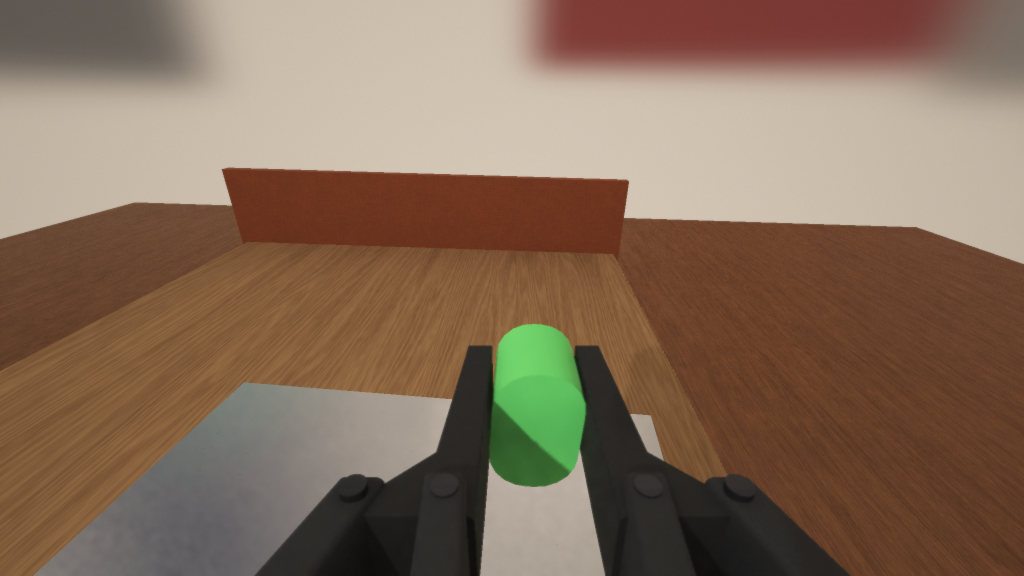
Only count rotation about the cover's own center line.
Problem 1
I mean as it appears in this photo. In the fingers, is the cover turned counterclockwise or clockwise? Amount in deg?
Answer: clockwise, 4 deg
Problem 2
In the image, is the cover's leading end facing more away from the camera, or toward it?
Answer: away
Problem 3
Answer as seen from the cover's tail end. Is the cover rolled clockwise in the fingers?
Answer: yes
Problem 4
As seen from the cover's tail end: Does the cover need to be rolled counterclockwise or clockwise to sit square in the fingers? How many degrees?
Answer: counterclockwise, 4 deg
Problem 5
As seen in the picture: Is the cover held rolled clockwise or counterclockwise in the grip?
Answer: clockwise
